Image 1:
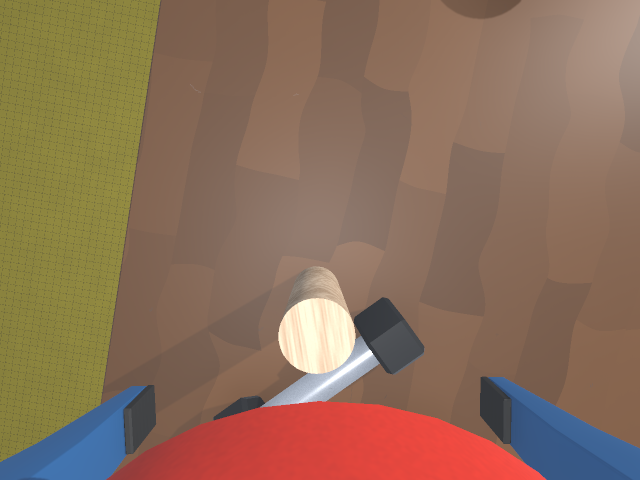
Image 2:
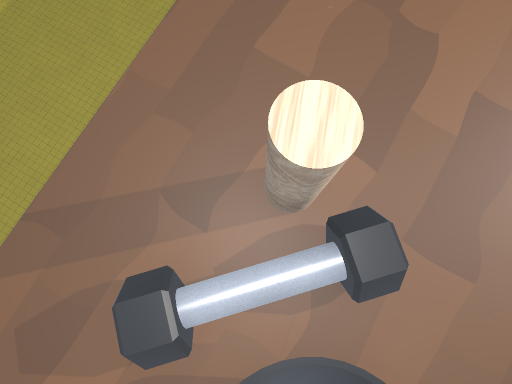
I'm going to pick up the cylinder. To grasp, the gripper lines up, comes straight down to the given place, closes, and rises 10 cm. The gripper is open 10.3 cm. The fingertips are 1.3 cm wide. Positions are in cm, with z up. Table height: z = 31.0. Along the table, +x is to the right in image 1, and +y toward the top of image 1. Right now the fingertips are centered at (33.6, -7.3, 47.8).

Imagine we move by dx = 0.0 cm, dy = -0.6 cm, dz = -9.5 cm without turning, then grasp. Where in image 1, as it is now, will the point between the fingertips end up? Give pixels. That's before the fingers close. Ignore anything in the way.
(317, 325)

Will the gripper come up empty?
No

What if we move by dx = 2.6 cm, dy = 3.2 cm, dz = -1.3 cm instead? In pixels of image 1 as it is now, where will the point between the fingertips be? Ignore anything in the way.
(391, 292)

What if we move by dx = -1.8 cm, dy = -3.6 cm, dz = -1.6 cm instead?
(268, 473)

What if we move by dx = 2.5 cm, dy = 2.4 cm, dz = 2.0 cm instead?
(415, 348)

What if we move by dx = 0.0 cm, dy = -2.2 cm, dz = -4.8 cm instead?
(317, 390)

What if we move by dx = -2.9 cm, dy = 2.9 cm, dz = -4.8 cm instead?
(253, 281)

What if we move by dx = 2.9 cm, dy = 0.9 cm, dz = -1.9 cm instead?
(396, 348)

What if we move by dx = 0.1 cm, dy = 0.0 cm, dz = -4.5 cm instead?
(319, 346)

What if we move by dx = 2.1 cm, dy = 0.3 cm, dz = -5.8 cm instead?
(359, 331)
